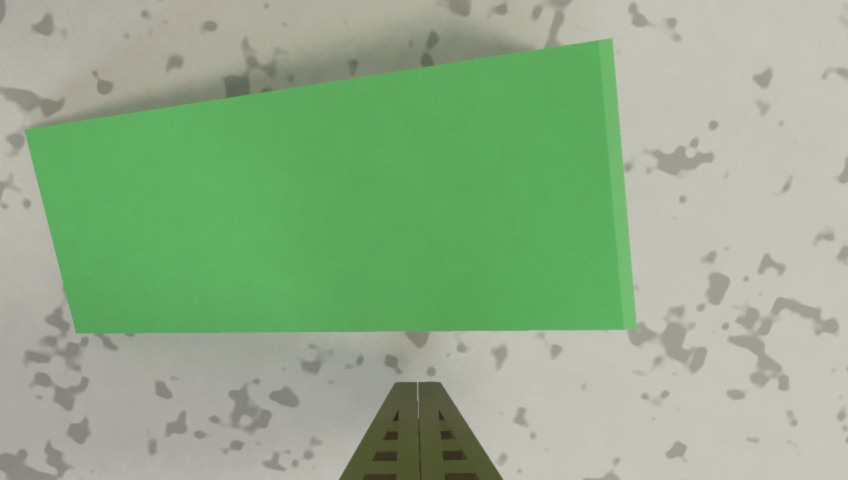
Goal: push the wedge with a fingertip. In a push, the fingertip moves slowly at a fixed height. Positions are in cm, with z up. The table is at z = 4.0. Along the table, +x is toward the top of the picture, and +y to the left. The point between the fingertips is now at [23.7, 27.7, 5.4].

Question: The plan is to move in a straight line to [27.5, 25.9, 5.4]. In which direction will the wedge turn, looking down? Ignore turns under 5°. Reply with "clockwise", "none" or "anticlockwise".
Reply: anticlockwise

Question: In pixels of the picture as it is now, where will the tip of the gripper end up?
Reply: [510, 237]

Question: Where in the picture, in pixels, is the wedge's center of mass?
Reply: [379, 196]

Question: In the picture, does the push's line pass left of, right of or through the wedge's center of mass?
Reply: Right of it

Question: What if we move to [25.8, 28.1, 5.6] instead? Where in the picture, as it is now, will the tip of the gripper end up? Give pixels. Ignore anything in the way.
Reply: [396, 323]
